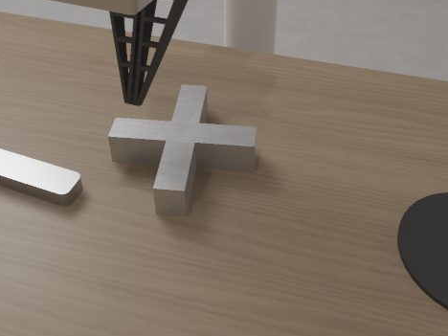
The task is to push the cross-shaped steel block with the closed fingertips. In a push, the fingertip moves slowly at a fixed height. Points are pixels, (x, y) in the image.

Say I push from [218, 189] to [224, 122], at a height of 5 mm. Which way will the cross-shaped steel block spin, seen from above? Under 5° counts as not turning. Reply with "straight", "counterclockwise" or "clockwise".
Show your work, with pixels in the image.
In the image, it goes mostly up.
The center of mass is at [183, 144]. Projected to the push's height, it's at [184, 152].
The push's line passes right of the center of mass.
Pushing up, right of the center of mass, turns it counterclockwise.
Answer: counterclockwise
